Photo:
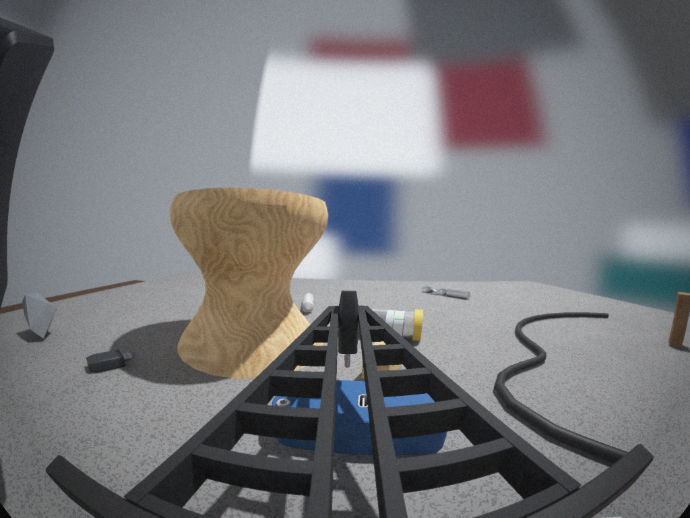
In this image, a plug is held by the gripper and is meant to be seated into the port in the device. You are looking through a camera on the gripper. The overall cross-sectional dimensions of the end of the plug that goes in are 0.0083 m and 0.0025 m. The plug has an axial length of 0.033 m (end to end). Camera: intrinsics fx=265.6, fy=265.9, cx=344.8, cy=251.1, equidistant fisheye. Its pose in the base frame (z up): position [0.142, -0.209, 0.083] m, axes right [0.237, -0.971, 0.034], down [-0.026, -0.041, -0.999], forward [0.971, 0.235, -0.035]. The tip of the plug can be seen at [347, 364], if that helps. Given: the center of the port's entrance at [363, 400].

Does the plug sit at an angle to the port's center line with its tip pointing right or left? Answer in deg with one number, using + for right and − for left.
1
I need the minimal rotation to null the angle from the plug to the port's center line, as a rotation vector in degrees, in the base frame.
[3, -8, 0]
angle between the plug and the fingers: 106°
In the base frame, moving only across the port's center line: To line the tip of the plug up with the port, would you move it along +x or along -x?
-x
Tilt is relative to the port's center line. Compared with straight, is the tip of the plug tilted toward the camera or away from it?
The tip is tilted 8° toward the camera.
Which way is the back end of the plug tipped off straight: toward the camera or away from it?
The back end is tipped away from the camera.
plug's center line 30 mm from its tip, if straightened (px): [349, 299]
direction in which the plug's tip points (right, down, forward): [-0.02, 0.99, -0.11]
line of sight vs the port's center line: 56°
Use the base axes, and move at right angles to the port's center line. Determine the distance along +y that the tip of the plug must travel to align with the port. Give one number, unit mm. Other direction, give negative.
-10.0
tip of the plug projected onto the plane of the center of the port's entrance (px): [346, 385]
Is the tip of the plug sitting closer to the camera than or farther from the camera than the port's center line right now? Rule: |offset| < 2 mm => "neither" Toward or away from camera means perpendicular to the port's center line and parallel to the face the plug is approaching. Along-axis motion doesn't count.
farther
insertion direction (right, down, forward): [-0.03, 1.00, 0.03]
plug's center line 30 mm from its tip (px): [348, 298]
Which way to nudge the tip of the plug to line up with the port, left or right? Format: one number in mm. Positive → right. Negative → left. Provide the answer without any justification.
7.9
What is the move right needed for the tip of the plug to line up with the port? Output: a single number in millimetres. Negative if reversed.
7.9
